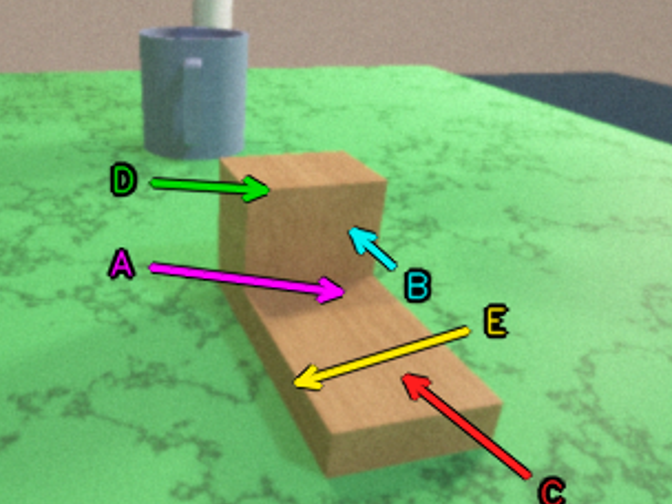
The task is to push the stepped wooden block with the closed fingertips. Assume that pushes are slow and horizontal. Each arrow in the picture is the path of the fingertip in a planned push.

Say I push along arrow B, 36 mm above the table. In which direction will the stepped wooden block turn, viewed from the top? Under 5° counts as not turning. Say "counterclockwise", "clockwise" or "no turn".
counterclockwise
